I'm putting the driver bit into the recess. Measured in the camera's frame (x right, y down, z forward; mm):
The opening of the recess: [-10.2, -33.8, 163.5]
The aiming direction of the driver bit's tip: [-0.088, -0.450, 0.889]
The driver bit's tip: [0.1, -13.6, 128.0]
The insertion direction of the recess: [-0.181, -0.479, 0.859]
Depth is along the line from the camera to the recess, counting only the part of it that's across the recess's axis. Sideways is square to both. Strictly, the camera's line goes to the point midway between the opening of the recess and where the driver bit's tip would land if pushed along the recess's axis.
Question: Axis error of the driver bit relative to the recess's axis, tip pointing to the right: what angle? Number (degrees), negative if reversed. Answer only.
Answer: 4
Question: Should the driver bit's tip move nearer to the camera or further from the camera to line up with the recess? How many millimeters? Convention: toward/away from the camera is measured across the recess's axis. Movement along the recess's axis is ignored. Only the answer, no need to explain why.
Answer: Nearer, 1.4 mm
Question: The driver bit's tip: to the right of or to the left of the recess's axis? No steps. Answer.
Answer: Right
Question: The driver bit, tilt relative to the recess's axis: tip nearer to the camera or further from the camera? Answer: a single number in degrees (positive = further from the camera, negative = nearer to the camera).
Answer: 4
